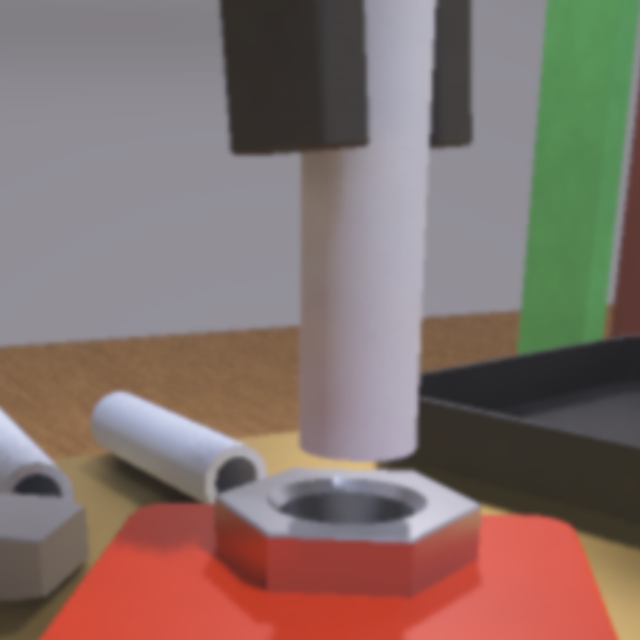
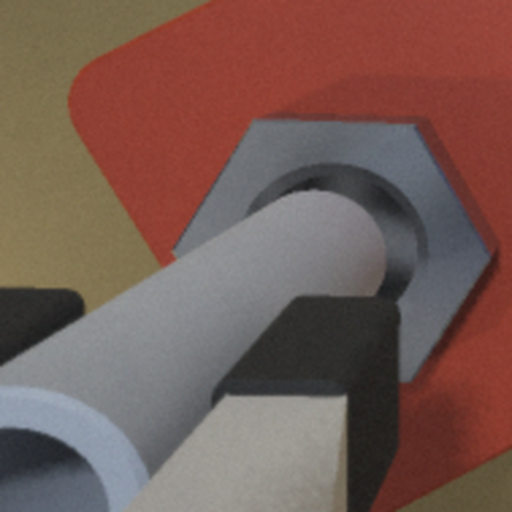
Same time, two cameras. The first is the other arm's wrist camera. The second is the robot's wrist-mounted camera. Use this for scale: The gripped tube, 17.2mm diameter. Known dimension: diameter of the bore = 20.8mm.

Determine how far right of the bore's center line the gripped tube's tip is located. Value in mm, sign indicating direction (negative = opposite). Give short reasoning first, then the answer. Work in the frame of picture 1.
Tip at (357, 446), bore at (347, 499)
Gap along the axis ≈ 8.5 mm
Pushed straight in, it lands at (355, 501)
Its miss has a component of 8.4 px right
Scale that way ≈ 6.6 px/mm
Offset = 8.4 / 6.6 = 1.3 mm
Answer: 1.3

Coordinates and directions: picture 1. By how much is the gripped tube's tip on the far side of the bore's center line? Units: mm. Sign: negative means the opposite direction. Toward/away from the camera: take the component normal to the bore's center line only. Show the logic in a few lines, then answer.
Picture 1: tip at (357, 446), bore at (347, 499)
Picture 2: tip at (315, 257), bore at (333, 254)
Let g be the gap along the axis, d the offset away from picture 1's camera, and s the offset to the right in picture 1
s ≈ 1.3 mm
In picture 1 it looks 7.9 mm out along the axis: 0.96 g + 0.29 d = 7.9
In picture 2 it looks 1.8 mm out along the axis: 0.33 g + 0.93 d - 0.17 s = 1.8
Solving: g = 8.5 mm, d = -0.8 mm
Answer: -0.8
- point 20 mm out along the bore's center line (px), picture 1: (350, 366)
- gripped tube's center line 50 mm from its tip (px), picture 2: (144, 402)
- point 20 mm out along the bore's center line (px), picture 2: (286, 294)
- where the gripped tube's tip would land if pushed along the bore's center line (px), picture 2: (333, 242)
